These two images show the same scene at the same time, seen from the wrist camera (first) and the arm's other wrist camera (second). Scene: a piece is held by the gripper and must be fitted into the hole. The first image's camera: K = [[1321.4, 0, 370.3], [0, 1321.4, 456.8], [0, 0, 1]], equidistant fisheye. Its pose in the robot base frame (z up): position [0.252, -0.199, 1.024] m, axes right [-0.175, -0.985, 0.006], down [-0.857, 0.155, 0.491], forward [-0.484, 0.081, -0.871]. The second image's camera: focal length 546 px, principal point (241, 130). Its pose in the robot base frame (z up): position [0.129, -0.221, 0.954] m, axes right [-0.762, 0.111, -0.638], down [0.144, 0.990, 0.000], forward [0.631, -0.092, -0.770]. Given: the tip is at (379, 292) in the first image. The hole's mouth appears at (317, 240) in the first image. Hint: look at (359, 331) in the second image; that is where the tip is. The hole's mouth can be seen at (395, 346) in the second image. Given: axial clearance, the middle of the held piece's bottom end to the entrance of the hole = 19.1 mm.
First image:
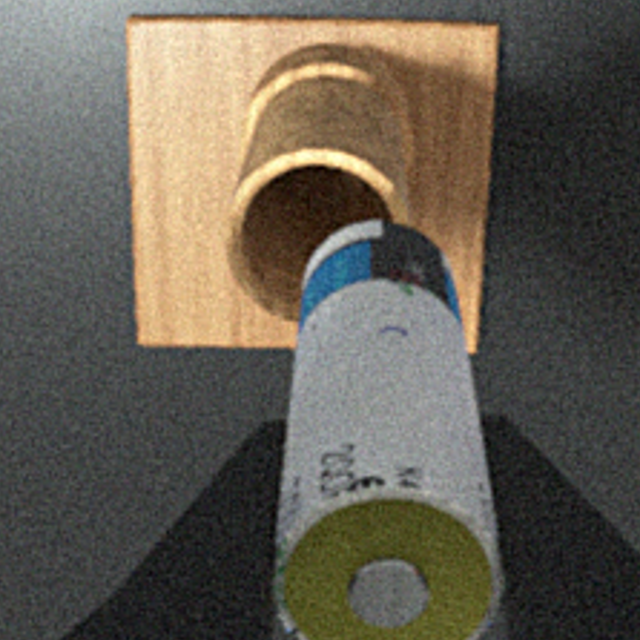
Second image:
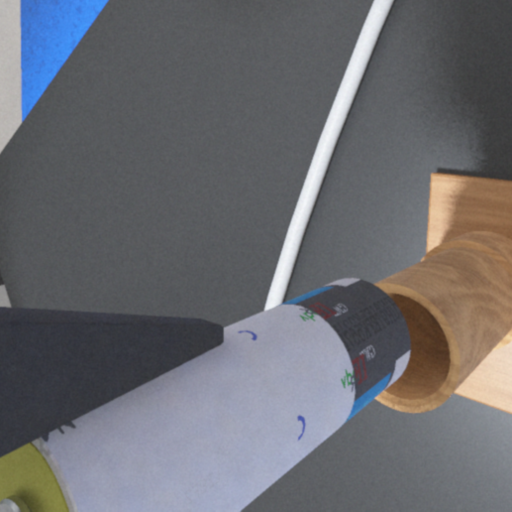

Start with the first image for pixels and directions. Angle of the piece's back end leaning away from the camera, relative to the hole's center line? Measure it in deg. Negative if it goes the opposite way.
0
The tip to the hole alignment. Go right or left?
Left
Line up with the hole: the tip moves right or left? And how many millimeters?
Left, 9.1 mm
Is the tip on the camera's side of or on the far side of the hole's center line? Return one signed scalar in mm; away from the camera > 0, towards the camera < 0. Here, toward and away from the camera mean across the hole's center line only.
0.3
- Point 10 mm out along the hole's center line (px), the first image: (315, 264)
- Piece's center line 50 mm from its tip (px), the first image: (384, 476)
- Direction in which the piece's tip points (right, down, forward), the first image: [-0.01, -0.49, 0.87]
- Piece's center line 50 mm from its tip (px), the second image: (173, 444)
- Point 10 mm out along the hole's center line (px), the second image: (376, 361)
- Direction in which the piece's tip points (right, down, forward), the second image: [0.64, 0.00, 0.77]
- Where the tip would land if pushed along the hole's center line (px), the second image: (399, 307)
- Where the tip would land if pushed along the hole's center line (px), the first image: (377, 244)
